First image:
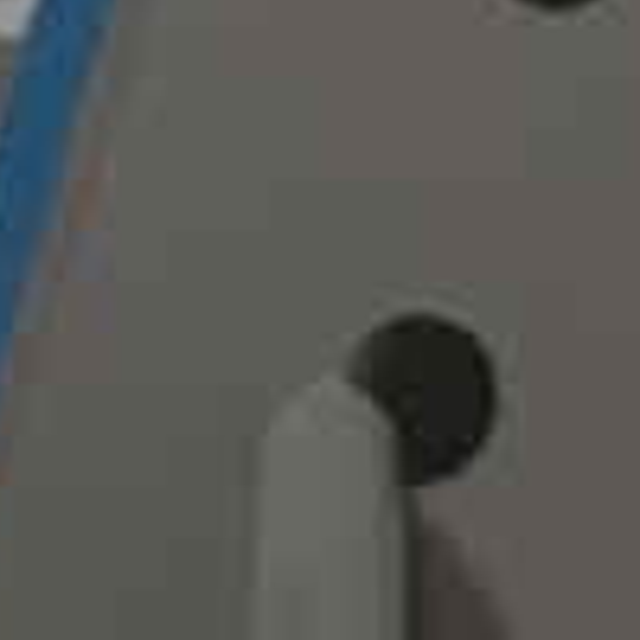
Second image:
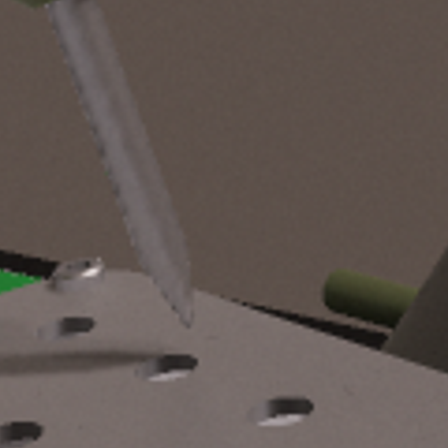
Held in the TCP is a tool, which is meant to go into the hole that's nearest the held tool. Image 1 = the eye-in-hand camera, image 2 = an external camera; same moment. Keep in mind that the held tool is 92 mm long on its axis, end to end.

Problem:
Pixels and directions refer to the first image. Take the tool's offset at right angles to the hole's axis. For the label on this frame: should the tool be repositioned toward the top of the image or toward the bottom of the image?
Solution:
Bottom
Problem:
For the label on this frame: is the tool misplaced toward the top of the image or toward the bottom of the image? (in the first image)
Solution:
Top
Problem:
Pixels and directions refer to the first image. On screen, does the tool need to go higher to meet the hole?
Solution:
No
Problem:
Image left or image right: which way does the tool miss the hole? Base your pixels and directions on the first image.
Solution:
Image left
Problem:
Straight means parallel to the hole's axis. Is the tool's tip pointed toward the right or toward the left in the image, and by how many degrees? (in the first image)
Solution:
Toward the right, 5°
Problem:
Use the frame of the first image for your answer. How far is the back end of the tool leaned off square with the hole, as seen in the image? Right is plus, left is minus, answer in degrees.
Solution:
-5°
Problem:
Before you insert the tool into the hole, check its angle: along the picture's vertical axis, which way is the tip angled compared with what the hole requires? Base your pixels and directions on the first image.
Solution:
Up
